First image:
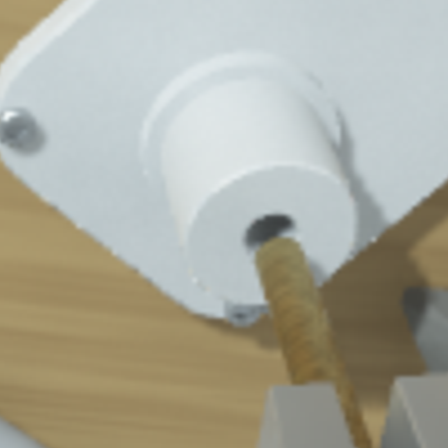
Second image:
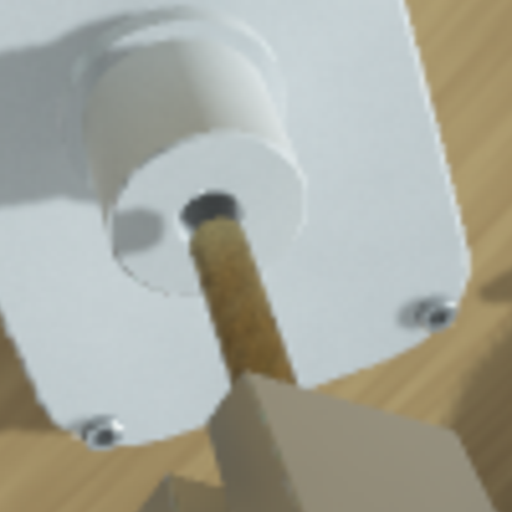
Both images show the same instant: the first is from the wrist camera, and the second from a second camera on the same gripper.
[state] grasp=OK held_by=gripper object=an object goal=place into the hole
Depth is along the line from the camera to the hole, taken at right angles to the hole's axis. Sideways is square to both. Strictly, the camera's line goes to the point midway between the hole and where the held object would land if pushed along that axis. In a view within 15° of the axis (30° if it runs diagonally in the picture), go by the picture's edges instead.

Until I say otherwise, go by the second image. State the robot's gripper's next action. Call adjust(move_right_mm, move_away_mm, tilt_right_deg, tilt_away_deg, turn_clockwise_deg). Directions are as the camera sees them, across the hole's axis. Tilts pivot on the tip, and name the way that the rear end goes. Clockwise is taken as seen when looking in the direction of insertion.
adjust(0.0, 0.0, 0, 0, 0)
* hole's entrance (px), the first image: (272, 237)
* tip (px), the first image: (278, 257)
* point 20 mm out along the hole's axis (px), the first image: (311, 358)
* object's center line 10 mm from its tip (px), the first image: (298, 316)
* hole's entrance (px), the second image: (209, 218)
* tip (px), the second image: (217, 241)
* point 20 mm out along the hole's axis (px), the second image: (254, 356)
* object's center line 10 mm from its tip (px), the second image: (239, 309)
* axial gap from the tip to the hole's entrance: 4 mm
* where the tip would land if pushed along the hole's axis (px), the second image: (209, 218)
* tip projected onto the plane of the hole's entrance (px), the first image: (272, 237)

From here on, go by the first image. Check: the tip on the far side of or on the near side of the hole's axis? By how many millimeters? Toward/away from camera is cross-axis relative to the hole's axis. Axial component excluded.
0 mm

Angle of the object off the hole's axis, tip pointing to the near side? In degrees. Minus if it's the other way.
0.0
